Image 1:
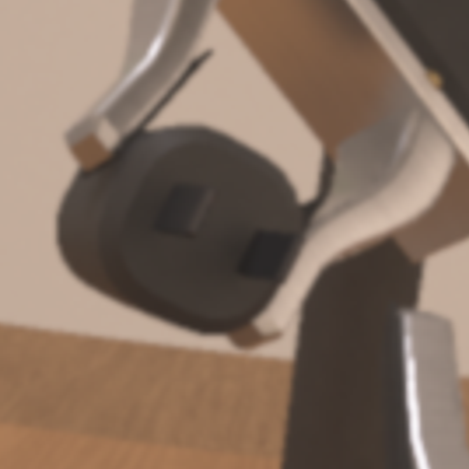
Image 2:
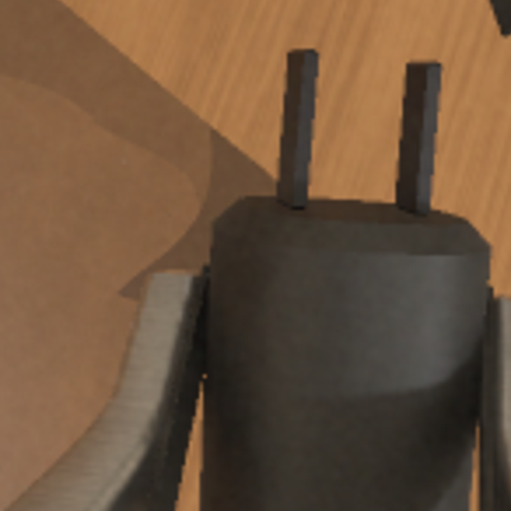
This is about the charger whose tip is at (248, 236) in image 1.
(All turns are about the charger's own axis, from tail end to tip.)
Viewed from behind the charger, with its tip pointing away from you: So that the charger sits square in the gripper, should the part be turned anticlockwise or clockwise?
anticlockwise
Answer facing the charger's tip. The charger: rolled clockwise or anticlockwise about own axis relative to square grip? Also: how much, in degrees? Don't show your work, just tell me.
anticlockwise, 22°
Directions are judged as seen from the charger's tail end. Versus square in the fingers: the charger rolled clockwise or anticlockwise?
clockwise
